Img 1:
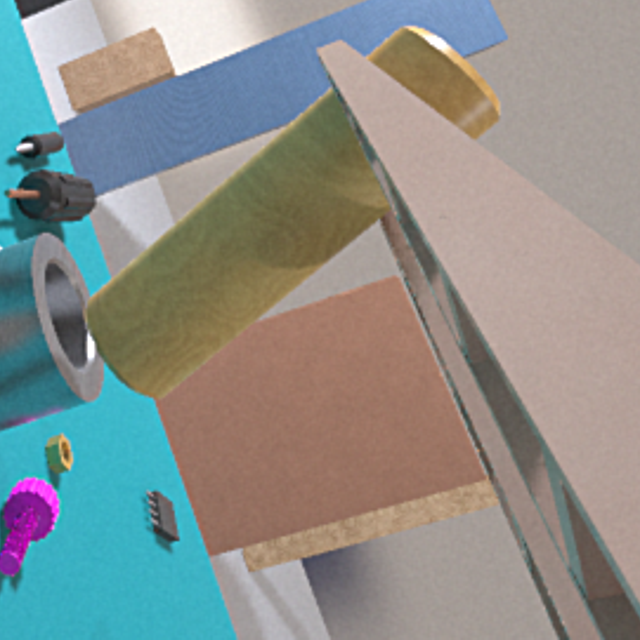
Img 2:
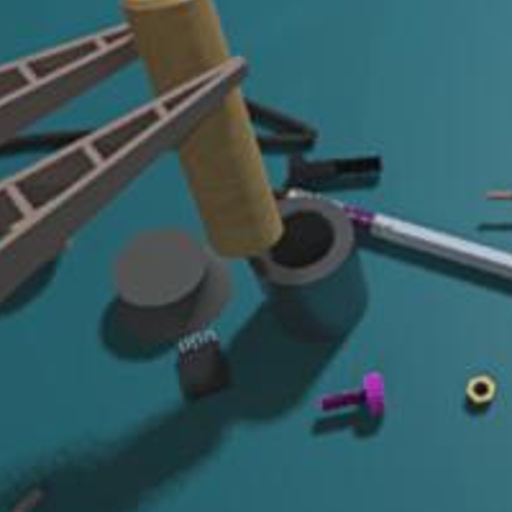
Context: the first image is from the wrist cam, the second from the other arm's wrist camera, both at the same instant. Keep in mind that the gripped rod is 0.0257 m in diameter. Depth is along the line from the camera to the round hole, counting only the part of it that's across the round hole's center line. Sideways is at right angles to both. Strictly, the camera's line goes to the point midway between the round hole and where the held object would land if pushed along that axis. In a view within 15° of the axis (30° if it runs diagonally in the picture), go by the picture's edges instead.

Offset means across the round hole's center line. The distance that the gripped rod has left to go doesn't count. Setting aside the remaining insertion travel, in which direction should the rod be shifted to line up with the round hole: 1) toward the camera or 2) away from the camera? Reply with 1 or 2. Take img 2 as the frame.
2
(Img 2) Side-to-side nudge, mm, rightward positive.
17 mm
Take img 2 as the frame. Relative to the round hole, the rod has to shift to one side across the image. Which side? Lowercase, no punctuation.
right
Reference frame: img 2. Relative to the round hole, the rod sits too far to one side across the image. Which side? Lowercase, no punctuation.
left
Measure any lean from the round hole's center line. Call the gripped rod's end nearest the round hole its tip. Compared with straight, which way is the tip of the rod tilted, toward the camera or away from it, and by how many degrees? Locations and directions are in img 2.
Toward the camera, 20.4°
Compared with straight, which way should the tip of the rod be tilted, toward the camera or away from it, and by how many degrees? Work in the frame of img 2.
Away from the camera, 20.4°
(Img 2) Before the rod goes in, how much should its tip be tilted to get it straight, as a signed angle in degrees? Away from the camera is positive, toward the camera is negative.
+20.4°
